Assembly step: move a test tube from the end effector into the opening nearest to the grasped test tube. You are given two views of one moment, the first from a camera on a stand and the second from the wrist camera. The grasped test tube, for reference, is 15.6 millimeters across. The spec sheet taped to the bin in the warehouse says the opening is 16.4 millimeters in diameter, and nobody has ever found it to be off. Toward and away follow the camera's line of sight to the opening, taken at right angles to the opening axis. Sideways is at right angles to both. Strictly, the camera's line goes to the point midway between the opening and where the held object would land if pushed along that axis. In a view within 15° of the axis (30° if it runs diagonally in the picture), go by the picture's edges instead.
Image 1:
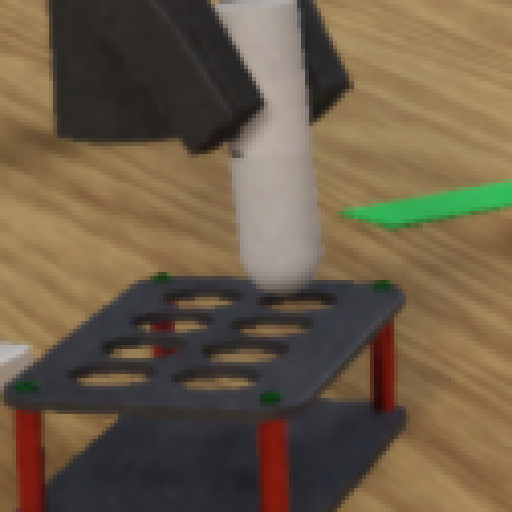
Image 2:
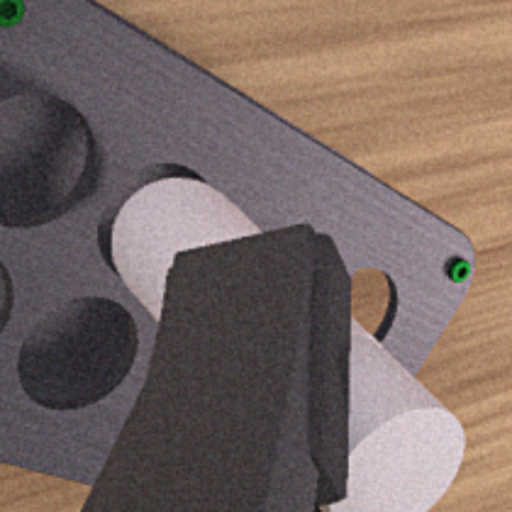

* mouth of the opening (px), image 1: (272, 324)
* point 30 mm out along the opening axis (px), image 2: (287, 329)
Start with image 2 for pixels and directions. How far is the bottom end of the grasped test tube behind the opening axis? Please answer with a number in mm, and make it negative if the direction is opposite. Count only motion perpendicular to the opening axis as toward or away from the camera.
-5.4
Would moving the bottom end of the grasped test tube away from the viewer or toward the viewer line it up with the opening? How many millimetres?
away, 5.4 mm
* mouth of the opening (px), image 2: (157, 223)
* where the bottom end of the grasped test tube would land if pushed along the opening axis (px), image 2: (131, 198)
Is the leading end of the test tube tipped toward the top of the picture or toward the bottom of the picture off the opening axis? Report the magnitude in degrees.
up, 5°
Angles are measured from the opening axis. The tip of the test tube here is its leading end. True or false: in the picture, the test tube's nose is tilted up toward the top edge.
True
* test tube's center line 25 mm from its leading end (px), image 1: (271, 160)
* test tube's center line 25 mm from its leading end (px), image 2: (252, 321)
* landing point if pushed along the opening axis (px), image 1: (286, 318)
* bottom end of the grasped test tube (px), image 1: (285, 292)
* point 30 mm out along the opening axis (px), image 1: (268, 165)
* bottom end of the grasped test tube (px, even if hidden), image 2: (151, 214)
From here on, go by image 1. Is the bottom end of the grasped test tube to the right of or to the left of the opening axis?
right
